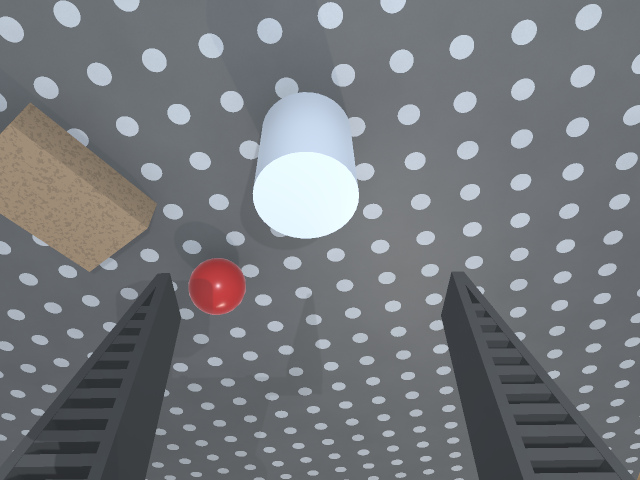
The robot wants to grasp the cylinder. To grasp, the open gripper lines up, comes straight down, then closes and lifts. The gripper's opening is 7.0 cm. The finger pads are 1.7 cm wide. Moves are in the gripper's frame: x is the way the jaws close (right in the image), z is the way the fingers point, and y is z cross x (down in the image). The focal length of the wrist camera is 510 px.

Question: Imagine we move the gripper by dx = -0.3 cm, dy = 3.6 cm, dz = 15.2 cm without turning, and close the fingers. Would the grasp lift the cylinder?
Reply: Yes.
